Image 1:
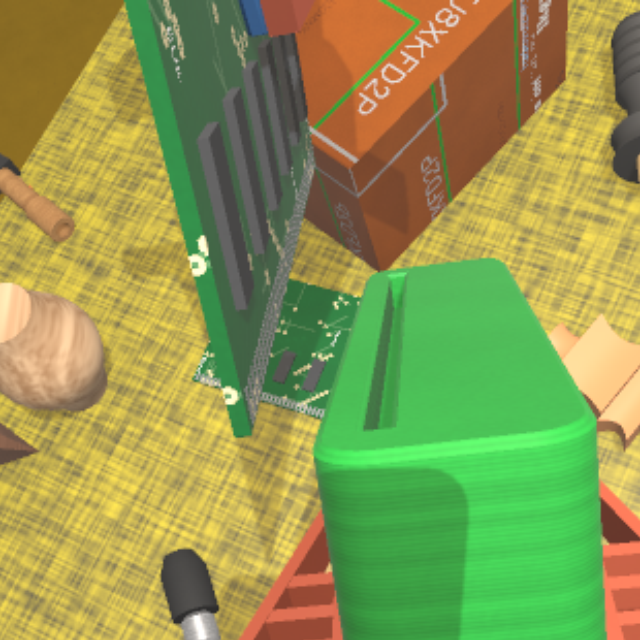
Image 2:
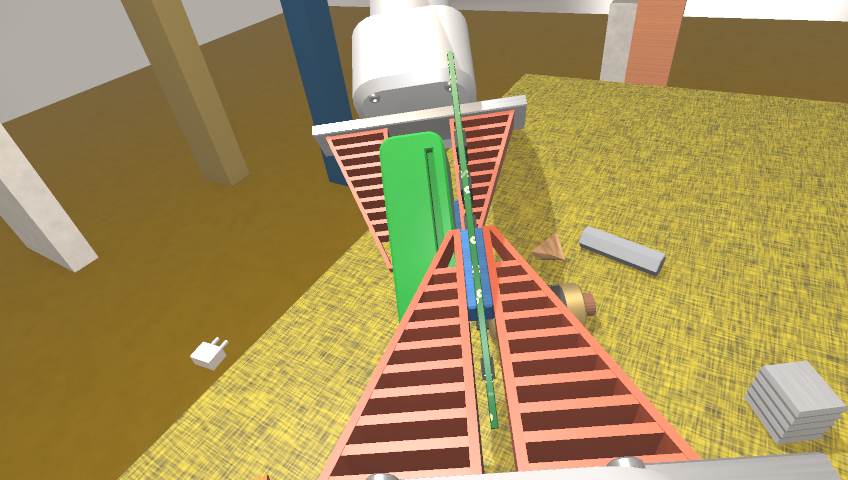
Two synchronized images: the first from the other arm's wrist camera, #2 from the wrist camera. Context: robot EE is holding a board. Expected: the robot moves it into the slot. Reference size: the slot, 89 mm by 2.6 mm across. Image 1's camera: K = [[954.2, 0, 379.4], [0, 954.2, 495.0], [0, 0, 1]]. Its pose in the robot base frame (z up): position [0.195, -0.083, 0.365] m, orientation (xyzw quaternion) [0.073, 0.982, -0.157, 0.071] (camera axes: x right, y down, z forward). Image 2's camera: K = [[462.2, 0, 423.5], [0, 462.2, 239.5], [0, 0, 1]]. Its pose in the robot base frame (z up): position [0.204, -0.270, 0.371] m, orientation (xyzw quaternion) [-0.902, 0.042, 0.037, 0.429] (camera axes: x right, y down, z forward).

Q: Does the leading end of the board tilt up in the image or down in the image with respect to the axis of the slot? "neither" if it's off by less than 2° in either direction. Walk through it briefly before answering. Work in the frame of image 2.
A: Leading end at [475, 264]
50 mm back along its center line: [471, 230]
If it were straight, that would be at [477, 275]
The difference has a component of 45.2 px up in the image
At about 4.15 px/mm, that's 45.2 / 4.15 = 10.9 mm
Its back end leans asin(10.9 / 50) = 13° that way, so its leading end points down in the image
Answer: Down
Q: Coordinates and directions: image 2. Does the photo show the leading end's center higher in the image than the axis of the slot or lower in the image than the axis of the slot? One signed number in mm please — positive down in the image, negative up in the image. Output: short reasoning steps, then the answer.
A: Leading end at [475, 264], slot at [442, 268]
Gap along the axis ≈ 9.8 mm
Pushed straight in, it lands at [475, 263]
Its miss has a component of 5.6 px up in the image
Scale that way ≈ 2.71 px/mm
Offset = 5.6 / 2.71 = 2.1 mm
Answer: -2.1
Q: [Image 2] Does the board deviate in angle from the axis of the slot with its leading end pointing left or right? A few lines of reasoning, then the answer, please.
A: Leading end at [475, 264]
50 mm back along its center line: [471, 230]
If it were straight, that would be at [477, 275]
The difference has a component of 5.8 px left
At about 4.17 px/mm, that's 5.8 / 4.17 = 1.4 mm
Its back end leans asin(1.4 / 50) = 2° that way, so its leading end points right
Answer: Right
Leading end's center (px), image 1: [287, 262]
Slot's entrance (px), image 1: [390, 325]
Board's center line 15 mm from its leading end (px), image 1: [264, 141]
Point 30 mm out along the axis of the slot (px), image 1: [359, 78]
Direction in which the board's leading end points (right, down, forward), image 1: [0.13, 0.82, 0.56]
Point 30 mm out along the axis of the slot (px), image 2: [436, 274]
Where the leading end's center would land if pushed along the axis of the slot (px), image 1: [299, 337]
